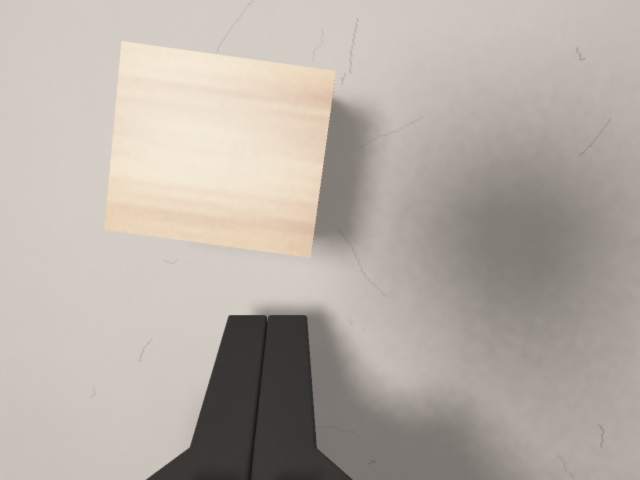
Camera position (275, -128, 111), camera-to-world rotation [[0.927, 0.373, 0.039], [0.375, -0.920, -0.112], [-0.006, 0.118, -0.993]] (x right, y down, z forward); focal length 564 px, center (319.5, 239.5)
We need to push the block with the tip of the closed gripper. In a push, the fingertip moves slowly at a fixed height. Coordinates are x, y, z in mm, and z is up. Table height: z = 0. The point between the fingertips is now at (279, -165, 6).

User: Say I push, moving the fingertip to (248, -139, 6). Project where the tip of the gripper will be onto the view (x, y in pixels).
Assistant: (169, 173)

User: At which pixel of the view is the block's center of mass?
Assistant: (233, 154)

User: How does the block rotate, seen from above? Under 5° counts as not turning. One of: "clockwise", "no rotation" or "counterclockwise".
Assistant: clockwise
